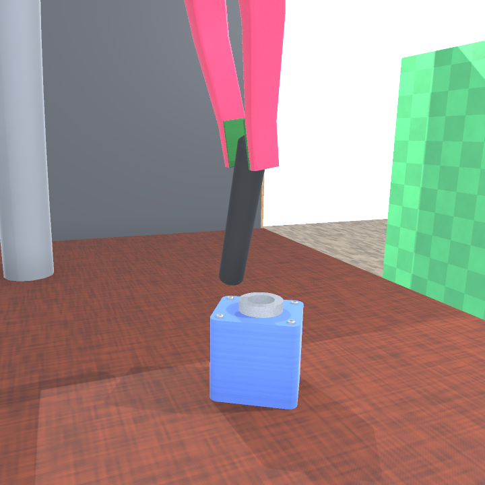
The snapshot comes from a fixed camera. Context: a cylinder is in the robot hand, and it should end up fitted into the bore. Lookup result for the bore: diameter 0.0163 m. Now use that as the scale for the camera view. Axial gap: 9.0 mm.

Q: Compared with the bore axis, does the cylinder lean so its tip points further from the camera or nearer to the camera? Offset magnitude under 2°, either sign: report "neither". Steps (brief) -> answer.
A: If it were straight, the cylinder would be seen about 73° from end-on
It's seen about 44° from end-on
Its upper end leans 73 - 44 = 29° nearer to the camera, so its tip points further from the camera
Answer: further
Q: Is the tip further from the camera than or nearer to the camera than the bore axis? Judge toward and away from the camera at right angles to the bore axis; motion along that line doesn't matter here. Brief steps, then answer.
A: Tip at [230, 278], bore at [261, 299]
Gap along the axis ≈ 9.0 mm
Pushed straight in, it lands at [230, 292]
Its miss has a component of 6.5 px further from the camera
Scale that way ≈ 0.54 px/mm
Offset = 6.5 / 0.54 = 12.0 mm
Answer: further
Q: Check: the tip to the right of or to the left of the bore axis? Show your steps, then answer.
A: Tip at [230, 278], bore at [261, 299]
Gap along the axis ≈ 9.0 mm
Pushed straight in, it lands at [230, 292]
Its miss has a component of 30.5 px to the left
Scale that way ≈ 1.64 px/mm
Offset = 30.5 / 1.64 = 18.6 mm
Answer: left
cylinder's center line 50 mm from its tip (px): [241, 215]
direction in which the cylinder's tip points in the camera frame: [-0.13, 0.74, 0.66]
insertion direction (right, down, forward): [-0.02, 0.98, 0.22]
